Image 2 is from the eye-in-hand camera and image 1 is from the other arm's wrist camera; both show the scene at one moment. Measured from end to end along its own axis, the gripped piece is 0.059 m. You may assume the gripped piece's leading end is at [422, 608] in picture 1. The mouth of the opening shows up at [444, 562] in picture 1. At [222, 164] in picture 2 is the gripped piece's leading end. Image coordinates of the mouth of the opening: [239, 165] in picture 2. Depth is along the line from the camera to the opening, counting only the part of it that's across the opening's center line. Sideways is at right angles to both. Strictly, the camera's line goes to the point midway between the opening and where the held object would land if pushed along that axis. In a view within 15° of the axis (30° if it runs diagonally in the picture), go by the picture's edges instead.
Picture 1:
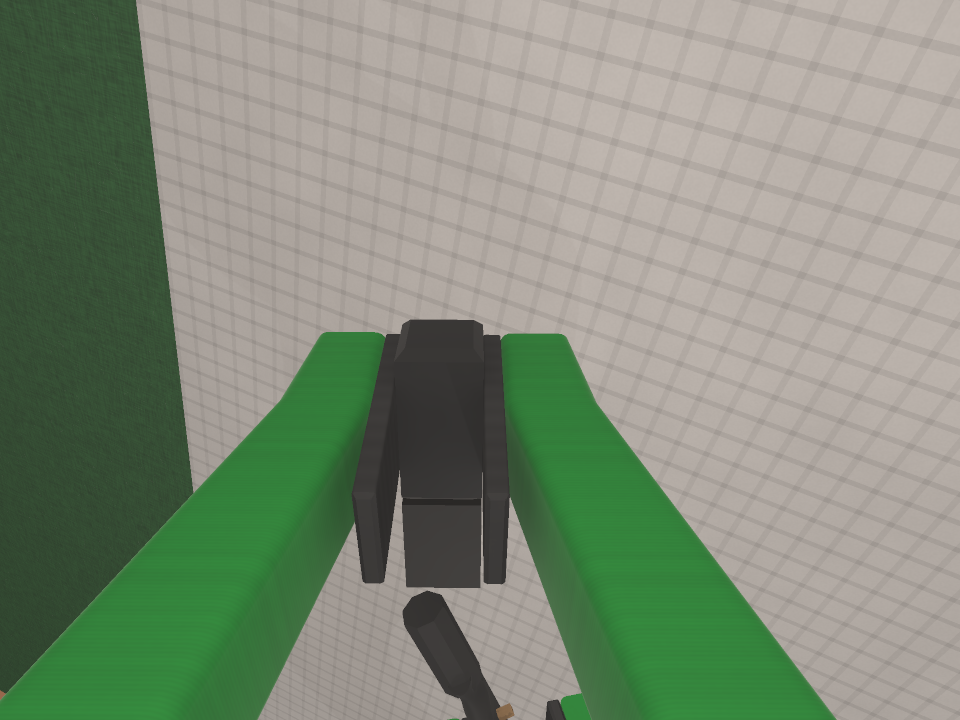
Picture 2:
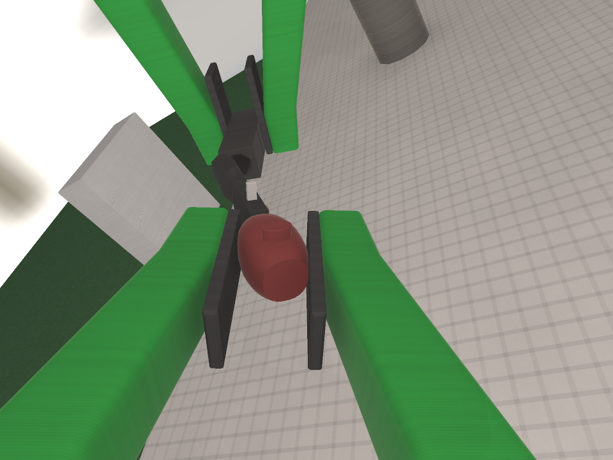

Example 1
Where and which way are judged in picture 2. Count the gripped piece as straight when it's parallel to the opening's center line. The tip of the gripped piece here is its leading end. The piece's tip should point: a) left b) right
b

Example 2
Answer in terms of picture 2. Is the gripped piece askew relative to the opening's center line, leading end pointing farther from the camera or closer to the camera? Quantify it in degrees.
farther, 9 deg

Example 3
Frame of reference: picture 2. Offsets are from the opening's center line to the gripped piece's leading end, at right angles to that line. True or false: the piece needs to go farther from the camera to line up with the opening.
True

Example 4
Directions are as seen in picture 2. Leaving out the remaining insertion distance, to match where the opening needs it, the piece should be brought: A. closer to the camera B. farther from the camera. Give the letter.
B

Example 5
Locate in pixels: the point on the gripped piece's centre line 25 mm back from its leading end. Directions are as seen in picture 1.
[476, 701]

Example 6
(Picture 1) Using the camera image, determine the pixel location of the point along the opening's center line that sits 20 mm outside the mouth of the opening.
[446, 650]

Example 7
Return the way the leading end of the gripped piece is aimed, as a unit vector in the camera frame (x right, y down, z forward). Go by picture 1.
[-0.34, -0.81, -0.47]

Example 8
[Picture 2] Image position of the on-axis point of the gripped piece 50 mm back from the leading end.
[272, 255]

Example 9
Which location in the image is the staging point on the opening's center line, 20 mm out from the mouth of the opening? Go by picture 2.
[231, 196]

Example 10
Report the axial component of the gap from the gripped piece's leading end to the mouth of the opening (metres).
0.0060 m

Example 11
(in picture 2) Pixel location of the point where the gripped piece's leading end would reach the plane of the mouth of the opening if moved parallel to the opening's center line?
[225, 156]

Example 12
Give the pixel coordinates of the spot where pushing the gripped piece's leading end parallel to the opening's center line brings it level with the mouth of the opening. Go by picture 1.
[421, 580]
